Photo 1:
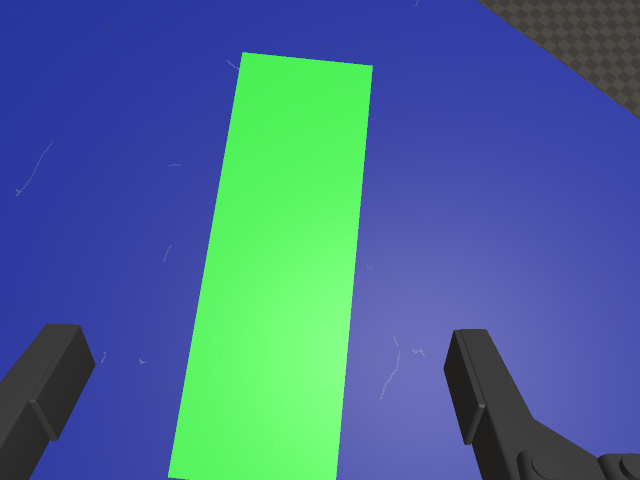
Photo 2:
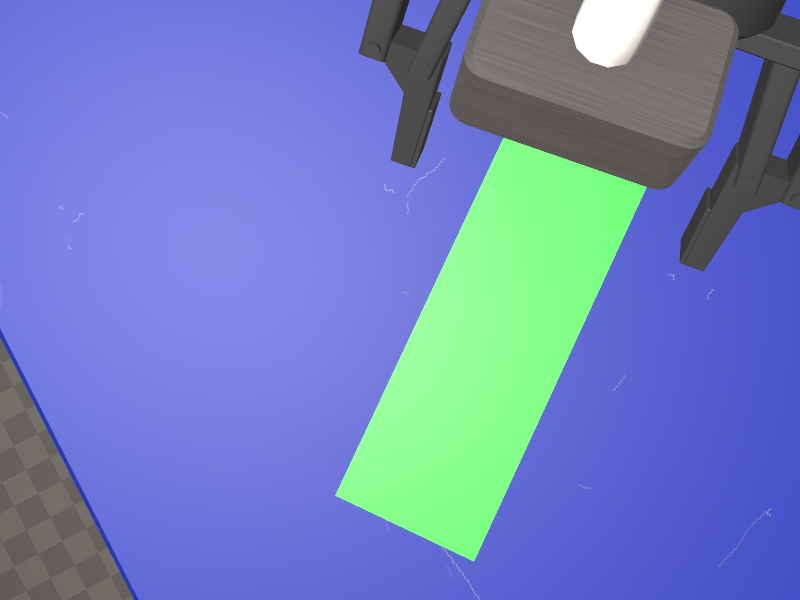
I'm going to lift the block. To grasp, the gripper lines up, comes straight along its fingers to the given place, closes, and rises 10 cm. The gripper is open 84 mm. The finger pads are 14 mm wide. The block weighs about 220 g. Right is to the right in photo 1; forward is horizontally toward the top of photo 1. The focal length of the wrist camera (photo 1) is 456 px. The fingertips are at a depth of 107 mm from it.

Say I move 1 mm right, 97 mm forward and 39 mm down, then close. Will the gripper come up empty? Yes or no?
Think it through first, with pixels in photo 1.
Open fingertips: (176, 79) and (402, 84)
Their height above the table: 38 mm
Way in: clear.
Between the pads: nothing. They close 2 mm to the side of it.
Answer: Yes

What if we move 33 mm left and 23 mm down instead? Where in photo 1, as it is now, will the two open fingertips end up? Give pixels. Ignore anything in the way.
(9, 347) and (309, 351)

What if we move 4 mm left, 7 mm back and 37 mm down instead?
(128, 371) and (402, 374)

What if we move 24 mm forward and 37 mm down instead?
(152, 272) and (409, 276)

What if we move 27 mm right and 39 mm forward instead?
(216, 189) and (542, 195)
